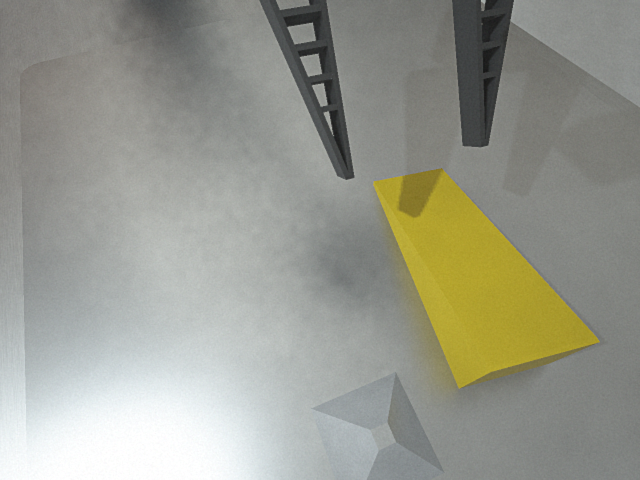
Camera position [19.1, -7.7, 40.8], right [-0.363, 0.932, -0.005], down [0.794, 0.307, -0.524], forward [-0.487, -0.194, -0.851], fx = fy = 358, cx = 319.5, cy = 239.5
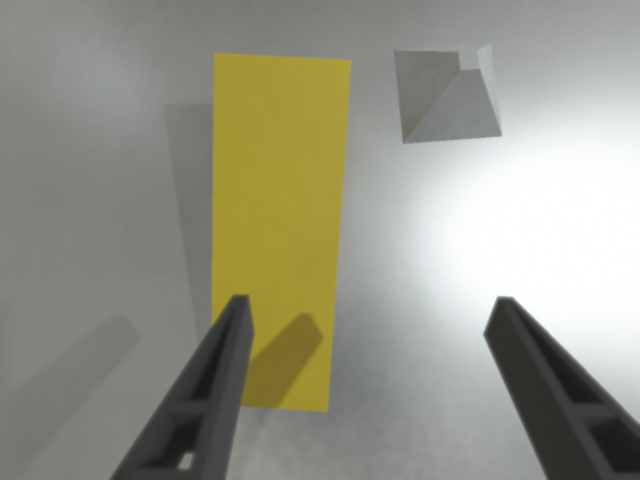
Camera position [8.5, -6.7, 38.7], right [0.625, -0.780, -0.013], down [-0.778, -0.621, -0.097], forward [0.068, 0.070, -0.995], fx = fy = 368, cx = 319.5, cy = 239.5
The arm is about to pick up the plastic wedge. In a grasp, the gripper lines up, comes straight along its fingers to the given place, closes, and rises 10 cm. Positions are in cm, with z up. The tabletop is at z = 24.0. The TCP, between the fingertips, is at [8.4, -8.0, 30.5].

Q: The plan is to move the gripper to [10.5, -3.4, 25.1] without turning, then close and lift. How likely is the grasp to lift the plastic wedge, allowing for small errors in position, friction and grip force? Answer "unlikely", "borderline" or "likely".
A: borderline

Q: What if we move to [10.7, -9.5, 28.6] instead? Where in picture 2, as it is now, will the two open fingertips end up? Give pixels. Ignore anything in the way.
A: [361, 277] and [554, 278]

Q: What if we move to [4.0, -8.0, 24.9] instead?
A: [204, 394] and [347, 395]
